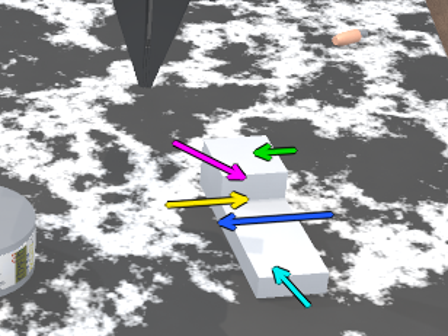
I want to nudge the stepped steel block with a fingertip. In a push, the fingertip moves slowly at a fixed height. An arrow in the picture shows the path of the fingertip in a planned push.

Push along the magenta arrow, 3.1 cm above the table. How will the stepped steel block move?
It slides, and turns clockwise by about 15° (seen from above).
